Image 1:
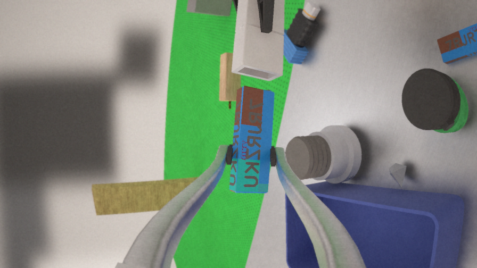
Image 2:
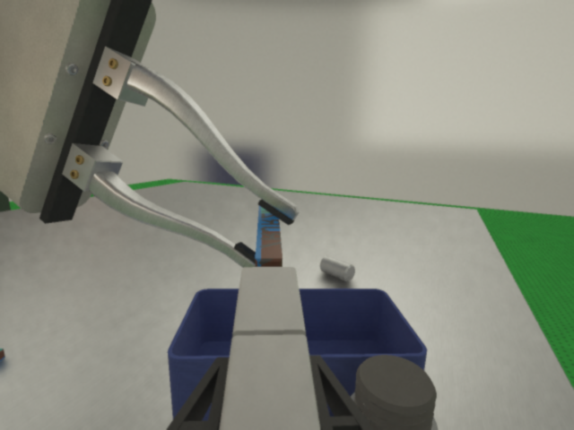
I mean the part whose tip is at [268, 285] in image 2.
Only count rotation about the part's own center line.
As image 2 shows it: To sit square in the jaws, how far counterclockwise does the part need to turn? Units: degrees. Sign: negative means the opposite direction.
-27
